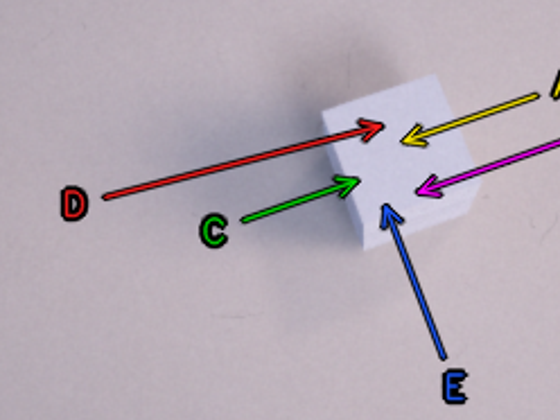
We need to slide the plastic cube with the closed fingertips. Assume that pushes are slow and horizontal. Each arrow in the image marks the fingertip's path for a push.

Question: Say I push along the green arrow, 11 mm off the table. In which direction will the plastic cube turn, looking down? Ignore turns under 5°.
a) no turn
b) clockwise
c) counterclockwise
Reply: a
